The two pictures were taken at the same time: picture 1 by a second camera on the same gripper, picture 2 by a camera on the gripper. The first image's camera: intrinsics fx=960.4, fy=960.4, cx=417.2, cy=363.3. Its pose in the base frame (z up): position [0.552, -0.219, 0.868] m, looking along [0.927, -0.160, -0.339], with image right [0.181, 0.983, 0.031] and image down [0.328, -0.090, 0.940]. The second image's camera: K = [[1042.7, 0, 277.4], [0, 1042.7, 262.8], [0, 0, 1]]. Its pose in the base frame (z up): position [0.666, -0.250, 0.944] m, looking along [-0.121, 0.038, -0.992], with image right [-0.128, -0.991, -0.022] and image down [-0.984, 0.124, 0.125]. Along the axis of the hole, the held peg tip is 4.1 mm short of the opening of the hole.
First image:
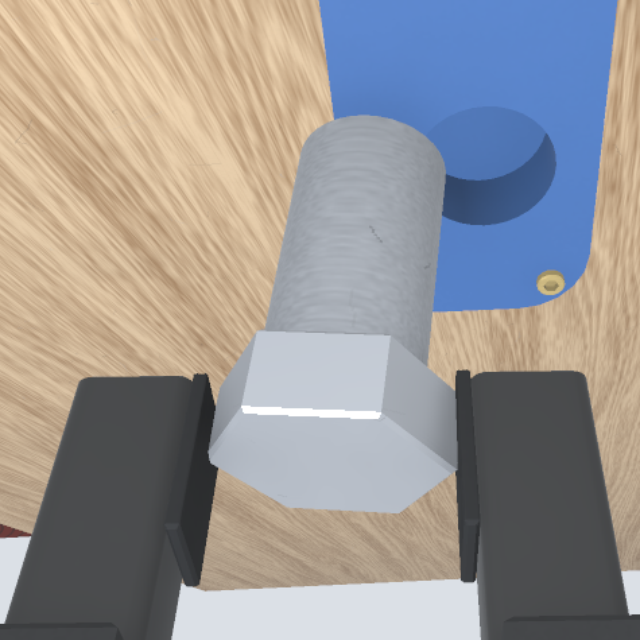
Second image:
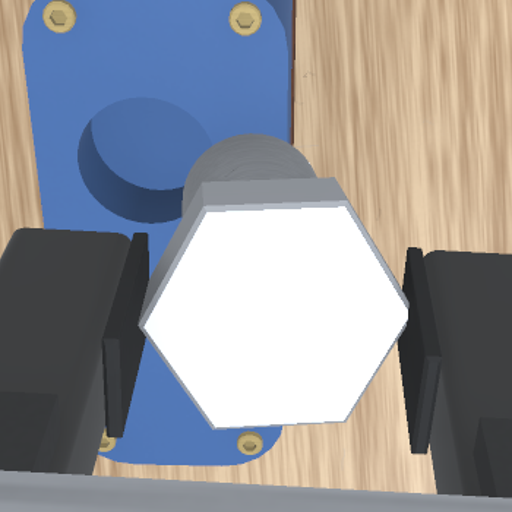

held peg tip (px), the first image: (372, 169)
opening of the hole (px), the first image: (484, 169)
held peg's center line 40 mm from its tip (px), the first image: (331, 447)
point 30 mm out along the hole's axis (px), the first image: (501, 325)
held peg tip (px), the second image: (251, 201)
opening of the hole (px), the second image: (146, 162)
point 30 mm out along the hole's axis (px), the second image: (111, 275)
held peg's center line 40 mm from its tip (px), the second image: (276, 311)
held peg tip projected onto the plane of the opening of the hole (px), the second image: (253, 188)
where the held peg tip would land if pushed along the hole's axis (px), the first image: (373, 151)
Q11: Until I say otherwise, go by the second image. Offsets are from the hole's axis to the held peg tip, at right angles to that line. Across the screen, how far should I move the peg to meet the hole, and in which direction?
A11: 15.1 mm to the left
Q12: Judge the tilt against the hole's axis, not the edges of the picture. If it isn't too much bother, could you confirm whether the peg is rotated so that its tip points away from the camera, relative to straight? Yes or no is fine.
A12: Yes
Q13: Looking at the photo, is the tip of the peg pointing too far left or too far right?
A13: It's pointing too far left.
